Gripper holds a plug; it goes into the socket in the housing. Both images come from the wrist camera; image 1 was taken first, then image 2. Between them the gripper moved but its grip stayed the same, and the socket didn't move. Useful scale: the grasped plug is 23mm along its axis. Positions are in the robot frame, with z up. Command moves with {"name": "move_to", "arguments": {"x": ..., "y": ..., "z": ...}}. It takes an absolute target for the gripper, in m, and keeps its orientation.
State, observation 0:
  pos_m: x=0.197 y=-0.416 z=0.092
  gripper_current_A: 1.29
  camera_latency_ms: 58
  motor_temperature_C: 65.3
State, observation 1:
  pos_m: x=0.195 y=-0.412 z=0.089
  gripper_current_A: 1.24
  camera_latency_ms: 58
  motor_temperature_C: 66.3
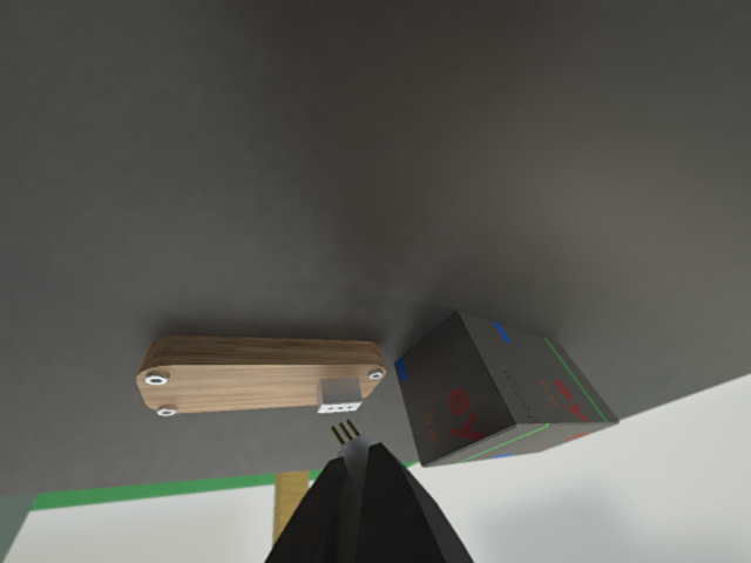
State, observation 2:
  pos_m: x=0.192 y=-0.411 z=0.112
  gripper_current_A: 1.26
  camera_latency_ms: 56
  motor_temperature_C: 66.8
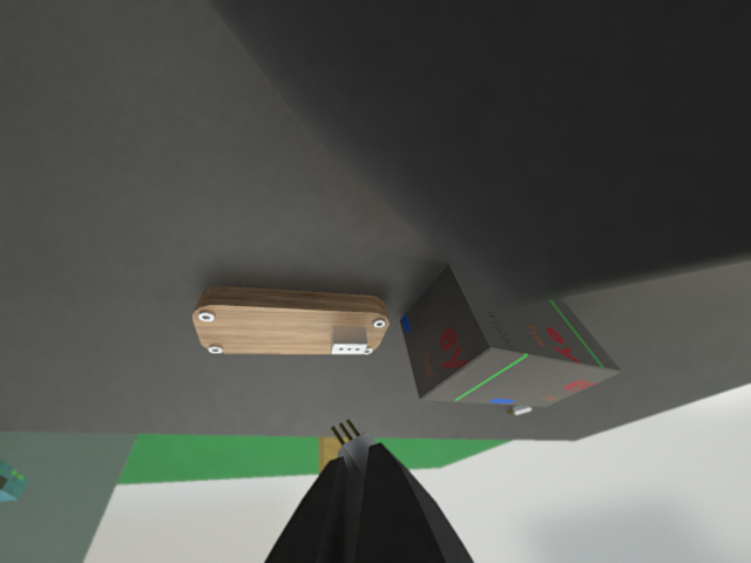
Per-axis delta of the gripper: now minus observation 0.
x=-0.005 y=0.005 z=0.020
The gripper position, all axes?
x=0.192 y=-0.411 z=0.112
